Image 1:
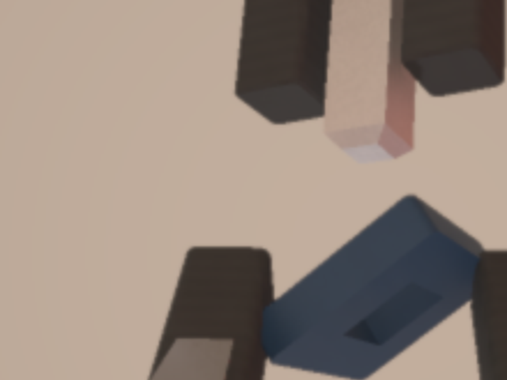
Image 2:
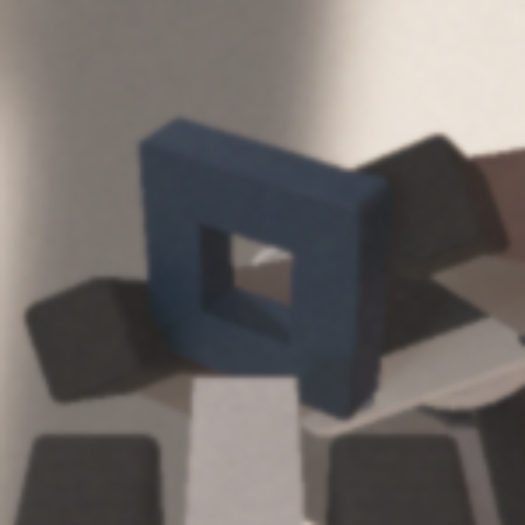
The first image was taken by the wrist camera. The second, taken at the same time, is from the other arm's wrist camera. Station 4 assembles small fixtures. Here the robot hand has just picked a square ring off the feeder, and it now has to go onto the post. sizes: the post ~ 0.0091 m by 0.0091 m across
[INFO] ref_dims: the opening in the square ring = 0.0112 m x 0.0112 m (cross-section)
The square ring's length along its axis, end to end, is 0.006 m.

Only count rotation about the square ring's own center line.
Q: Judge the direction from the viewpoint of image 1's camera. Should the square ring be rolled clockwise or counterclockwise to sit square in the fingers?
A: clockwise
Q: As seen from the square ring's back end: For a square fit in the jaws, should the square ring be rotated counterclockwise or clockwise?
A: clockwise
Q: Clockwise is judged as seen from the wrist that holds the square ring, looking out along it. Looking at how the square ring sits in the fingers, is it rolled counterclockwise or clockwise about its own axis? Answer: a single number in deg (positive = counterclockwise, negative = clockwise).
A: 30
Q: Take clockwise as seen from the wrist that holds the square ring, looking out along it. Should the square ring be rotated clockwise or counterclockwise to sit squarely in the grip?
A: clockwise
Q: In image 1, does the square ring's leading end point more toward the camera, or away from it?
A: away
